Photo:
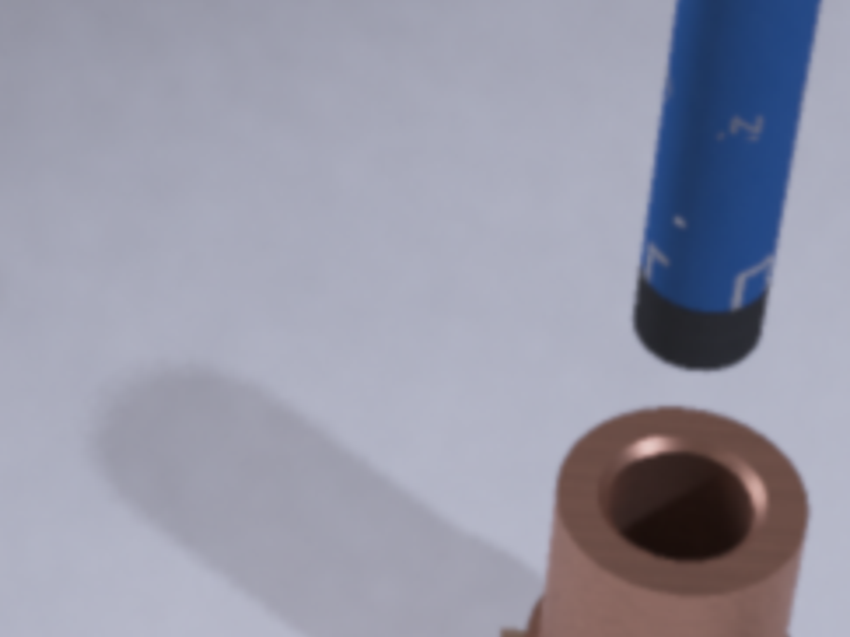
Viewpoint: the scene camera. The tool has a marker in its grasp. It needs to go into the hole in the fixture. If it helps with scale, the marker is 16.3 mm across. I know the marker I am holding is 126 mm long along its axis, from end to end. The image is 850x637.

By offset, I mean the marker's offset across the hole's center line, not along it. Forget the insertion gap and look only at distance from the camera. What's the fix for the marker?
Move it away from the camera.

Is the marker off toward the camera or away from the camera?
toward the camera

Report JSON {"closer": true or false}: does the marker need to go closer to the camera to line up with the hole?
{"closer": false}

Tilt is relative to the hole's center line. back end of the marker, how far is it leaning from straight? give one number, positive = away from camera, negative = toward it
-2.3°

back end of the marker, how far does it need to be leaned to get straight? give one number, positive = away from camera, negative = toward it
+2.3°

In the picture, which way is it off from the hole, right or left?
left

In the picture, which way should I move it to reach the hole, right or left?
right
